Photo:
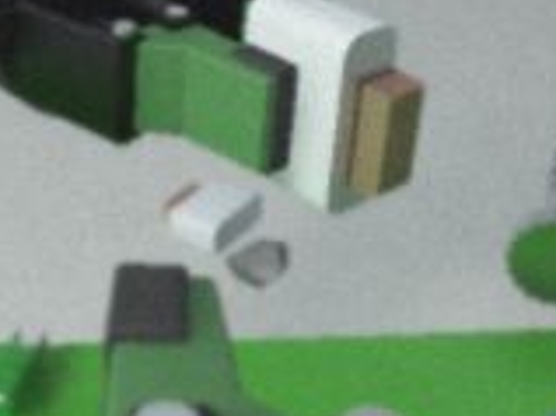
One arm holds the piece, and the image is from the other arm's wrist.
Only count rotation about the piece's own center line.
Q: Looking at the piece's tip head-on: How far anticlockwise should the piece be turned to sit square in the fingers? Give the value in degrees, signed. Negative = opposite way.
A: 0
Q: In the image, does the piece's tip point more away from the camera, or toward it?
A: Toward
